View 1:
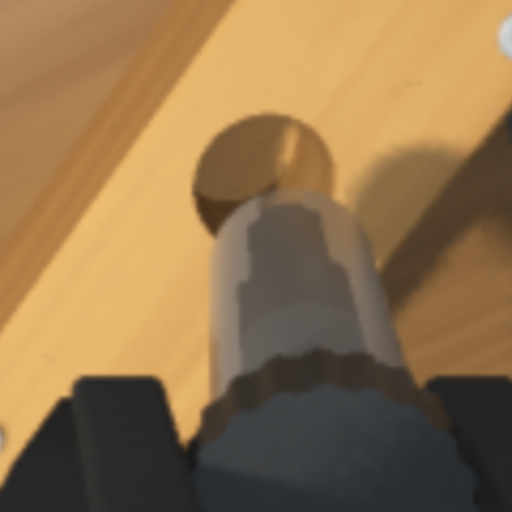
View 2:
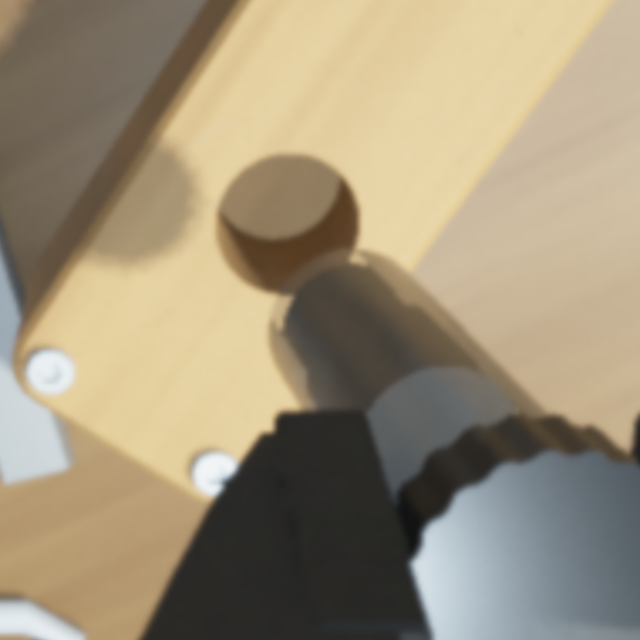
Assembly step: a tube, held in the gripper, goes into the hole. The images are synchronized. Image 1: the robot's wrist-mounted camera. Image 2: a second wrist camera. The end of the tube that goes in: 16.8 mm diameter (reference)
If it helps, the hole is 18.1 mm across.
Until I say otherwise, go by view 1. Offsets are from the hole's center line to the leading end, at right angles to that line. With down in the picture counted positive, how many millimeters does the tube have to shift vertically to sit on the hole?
0.7 mm
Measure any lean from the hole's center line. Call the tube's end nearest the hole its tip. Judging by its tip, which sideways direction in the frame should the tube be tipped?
Left
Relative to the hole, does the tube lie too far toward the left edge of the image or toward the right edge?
It lies too far toward the left edge.
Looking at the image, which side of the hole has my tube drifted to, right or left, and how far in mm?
Left, 3.6 mm
